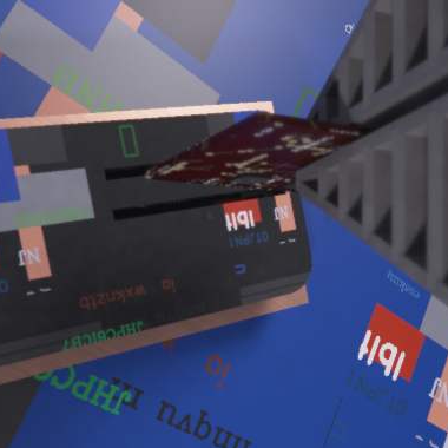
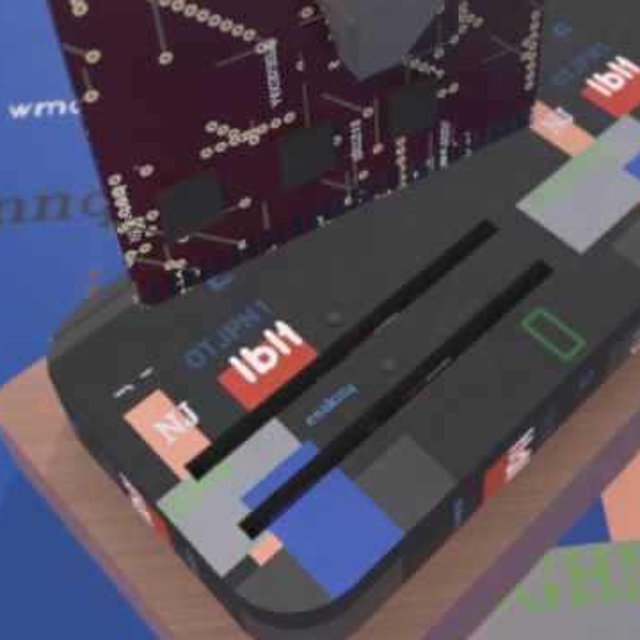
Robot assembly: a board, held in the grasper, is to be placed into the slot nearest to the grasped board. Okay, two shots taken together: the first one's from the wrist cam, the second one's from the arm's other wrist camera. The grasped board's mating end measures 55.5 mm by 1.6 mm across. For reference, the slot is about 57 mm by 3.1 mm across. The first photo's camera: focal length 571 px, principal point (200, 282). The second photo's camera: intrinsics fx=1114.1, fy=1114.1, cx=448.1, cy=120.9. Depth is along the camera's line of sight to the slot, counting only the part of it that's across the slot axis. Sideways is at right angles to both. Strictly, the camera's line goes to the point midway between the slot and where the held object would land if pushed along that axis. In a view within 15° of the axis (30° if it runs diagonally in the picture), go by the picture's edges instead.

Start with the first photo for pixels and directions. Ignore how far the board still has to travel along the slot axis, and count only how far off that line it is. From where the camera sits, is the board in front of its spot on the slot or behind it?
in front

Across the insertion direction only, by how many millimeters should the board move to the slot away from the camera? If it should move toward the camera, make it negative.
+1 mm

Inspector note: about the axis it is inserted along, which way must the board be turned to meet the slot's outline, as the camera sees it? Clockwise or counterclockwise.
counterclockwise

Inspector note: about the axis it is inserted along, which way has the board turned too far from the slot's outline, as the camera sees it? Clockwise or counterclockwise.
clockwise

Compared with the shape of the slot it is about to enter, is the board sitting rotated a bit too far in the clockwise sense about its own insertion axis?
Yes

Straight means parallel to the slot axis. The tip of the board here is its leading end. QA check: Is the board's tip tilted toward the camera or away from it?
The tip is tilted 1.9° away from the camera.

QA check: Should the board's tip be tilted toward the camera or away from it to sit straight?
The tip should be tilted 1.9° toward the camera.
